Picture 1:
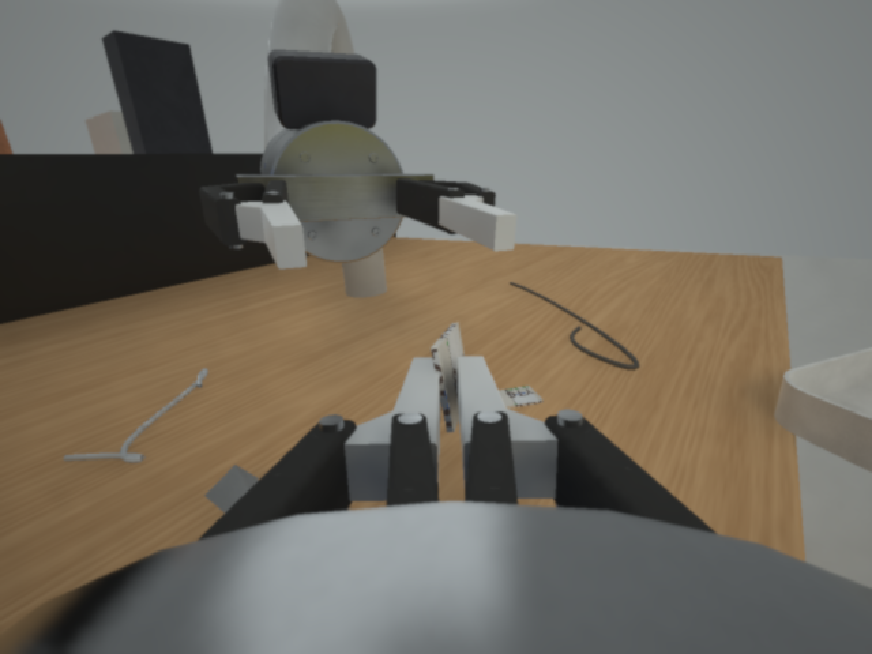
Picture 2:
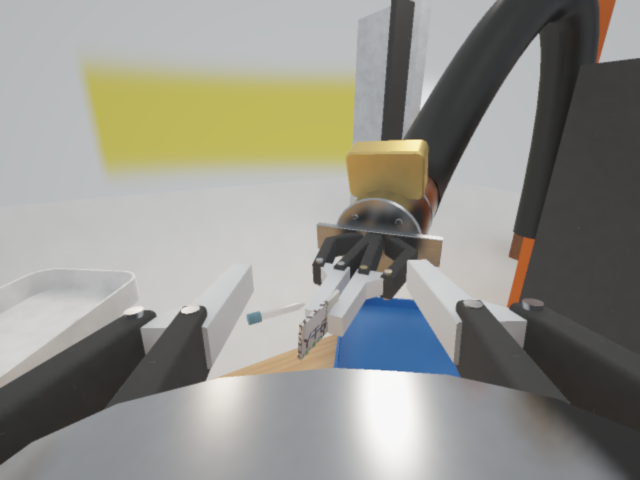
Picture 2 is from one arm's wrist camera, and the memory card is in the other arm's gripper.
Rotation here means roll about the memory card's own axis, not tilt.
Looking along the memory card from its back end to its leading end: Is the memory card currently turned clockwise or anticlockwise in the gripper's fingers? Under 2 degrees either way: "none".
anticlockwise
